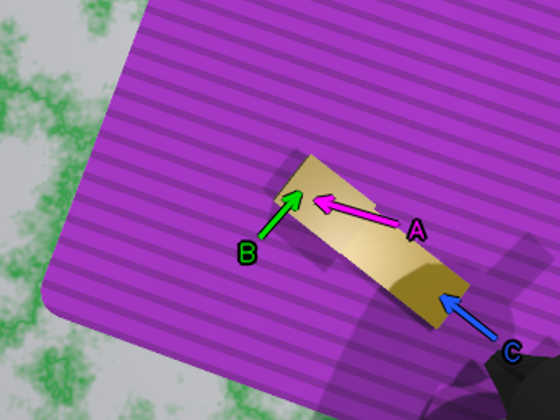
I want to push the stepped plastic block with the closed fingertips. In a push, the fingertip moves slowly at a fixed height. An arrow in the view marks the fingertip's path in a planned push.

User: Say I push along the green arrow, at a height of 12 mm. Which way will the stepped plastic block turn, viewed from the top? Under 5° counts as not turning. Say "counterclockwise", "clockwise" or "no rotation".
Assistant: clockwise
